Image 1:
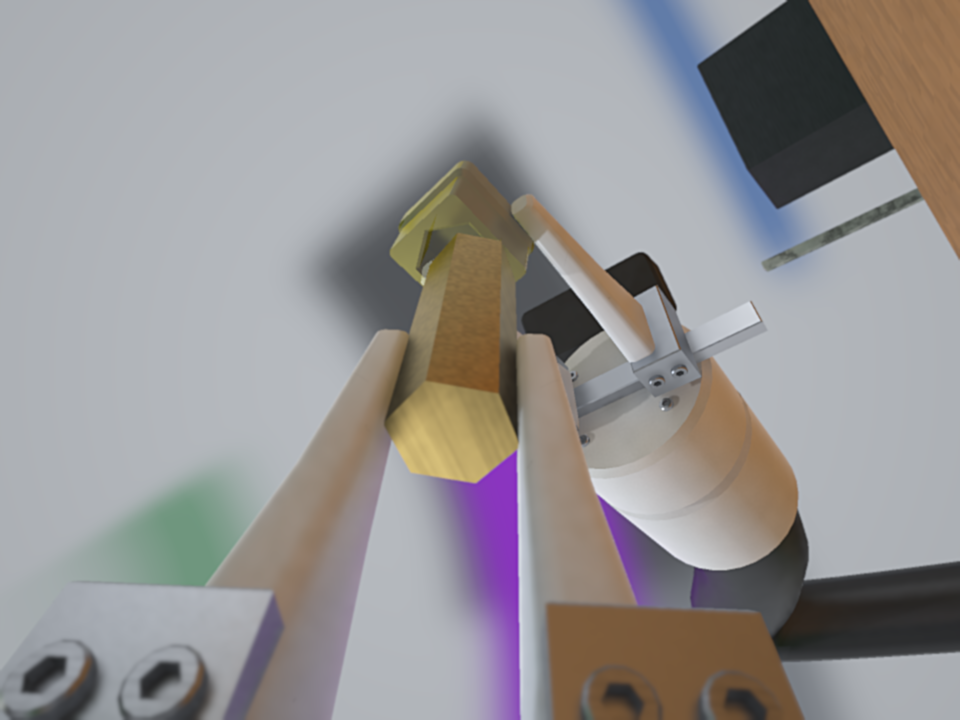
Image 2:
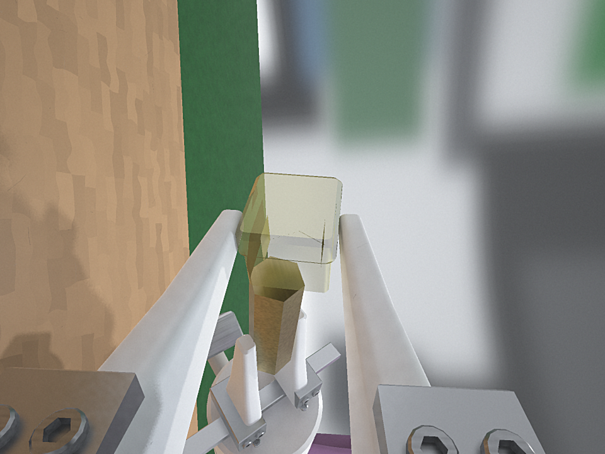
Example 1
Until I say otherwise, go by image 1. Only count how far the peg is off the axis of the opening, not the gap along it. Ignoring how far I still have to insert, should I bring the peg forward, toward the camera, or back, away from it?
I should bring it back.

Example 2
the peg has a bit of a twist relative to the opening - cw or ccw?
cw

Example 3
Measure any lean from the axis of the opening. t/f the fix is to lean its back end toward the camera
false

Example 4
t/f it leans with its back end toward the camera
true

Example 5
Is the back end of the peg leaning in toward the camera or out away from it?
toward

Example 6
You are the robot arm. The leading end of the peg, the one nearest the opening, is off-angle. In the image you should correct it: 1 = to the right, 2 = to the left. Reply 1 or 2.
1

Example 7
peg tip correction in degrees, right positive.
4

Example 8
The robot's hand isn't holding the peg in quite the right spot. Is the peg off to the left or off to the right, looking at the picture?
It's off to the right.
